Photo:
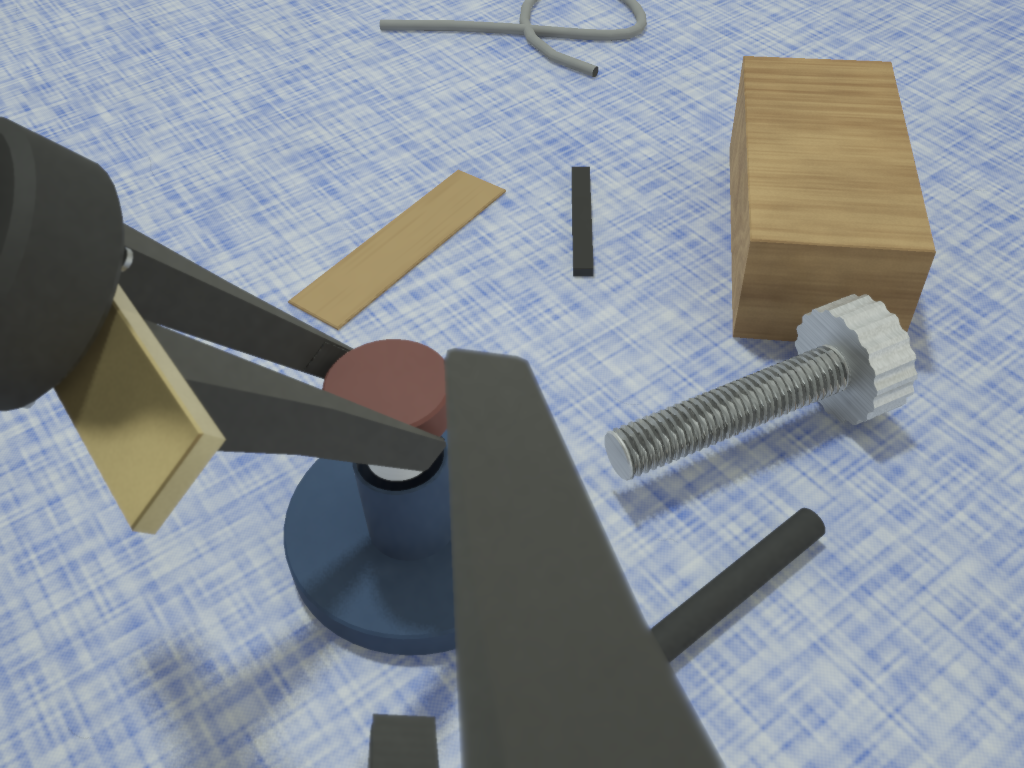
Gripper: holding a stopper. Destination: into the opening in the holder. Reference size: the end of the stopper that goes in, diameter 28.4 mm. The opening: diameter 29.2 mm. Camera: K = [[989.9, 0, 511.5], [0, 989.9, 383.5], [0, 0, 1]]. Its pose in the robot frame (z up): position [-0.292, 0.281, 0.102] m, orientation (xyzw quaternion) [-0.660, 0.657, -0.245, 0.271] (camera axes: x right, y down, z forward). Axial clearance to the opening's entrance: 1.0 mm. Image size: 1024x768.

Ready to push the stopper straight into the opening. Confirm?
Yes. It's lined up and straight, so push it straight in.

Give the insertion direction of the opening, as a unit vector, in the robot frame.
[0.00, 0.00, -1.00]

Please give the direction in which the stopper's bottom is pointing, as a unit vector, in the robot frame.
[0.00, 0.00, -1.00]

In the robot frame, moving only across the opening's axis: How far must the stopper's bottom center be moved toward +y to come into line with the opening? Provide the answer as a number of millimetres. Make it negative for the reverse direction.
0
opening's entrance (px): (400, 455)
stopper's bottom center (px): (400, 454)
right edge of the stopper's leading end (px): (432, 448)
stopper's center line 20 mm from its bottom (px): (392, 414)
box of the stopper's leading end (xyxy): [367, 429, 432, 480]
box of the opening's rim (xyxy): [356, 421, 443, 490]
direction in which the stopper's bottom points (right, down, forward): [0.03, 0.68, 0.73]
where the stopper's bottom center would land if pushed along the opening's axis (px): (400, 456)
